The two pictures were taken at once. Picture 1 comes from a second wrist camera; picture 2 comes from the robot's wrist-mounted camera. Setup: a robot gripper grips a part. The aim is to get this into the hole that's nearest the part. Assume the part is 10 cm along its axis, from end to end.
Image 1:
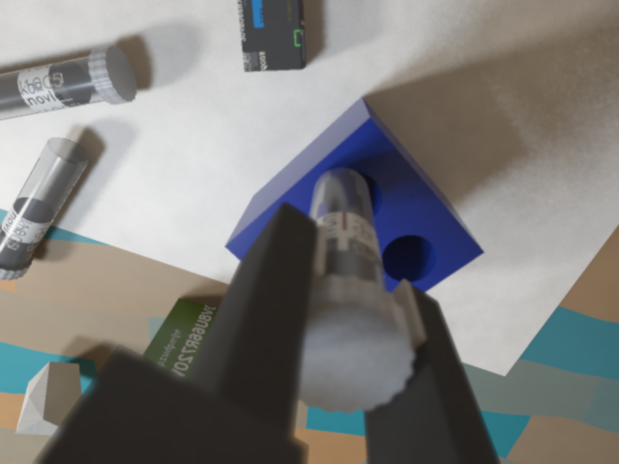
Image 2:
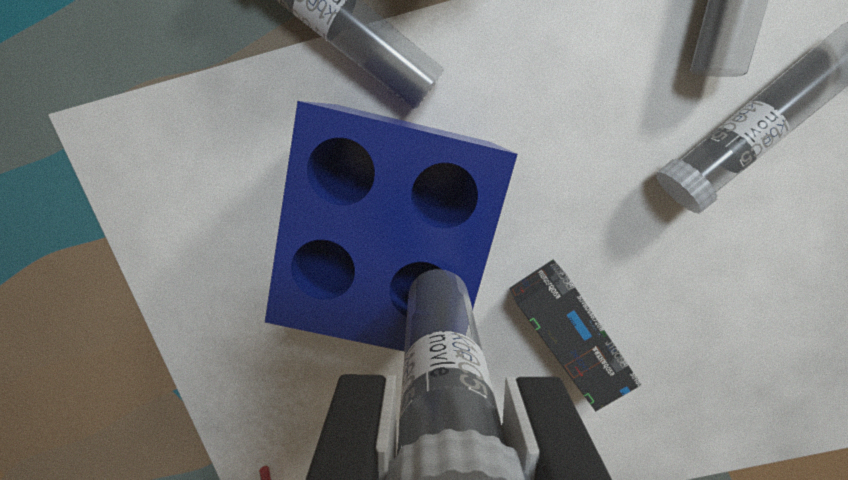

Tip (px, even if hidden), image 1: (341, 193)
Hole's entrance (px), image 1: (353, 199)
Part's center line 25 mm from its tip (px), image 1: (340, 216)
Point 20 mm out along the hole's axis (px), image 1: (354, 217)
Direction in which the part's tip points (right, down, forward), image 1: [0.07, -0.41, 0.91]
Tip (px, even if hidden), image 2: (438, 296)
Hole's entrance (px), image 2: (420, 291)
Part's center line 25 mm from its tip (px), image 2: (440, 327)
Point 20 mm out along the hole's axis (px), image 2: (420, 313)
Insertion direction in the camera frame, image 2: [0.00, -0.28, 0.96]
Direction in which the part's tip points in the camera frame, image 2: [0.00, -0.28, 0.96]
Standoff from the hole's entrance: 4.2 mm
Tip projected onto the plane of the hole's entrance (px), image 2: (437, 292)
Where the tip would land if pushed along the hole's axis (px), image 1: (341, 190)

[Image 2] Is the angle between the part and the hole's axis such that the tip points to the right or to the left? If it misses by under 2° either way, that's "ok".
ok

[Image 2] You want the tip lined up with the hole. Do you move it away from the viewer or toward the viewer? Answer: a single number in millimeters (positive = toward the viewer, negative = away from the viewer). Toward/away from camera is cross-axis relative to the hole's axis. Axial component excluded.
0.5

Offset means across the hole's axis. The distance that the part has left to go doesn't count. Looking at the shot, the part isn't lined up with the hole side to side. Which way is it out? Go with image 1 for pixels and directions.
Left

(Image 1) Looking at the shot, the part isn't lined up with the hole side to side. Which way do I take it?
Right
